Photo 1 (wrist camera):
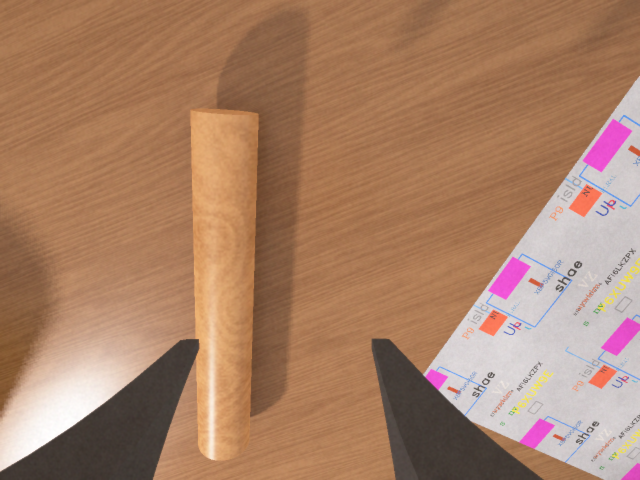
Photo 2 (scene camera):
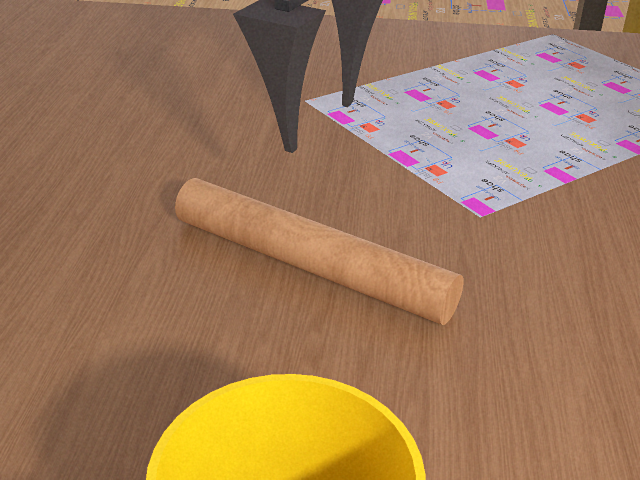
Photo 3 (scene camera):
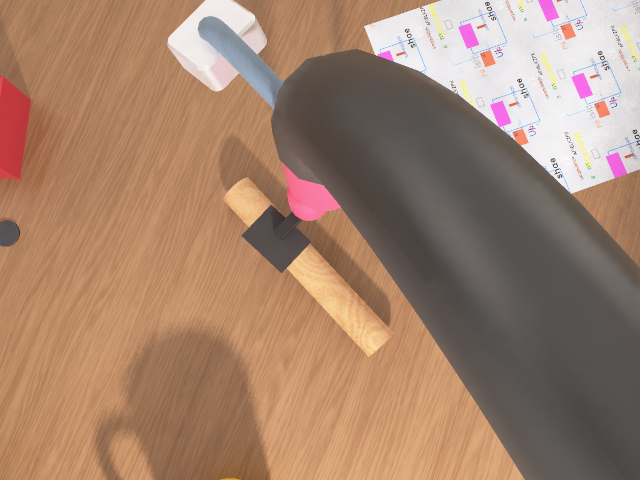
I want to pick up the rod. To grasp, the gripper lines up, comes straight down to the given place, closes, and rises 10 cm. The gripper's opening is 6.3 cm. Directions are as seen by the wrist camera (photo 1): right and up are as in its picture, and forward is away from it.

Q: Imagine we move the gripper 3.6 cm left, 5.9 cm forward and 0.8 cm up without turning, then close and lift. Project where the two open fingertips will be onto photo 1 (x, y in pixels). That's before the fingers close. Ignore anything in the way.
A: [160, 298] and [286, 298]

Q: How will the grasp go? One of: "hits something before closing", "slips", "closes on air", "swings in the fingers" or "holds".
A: holds
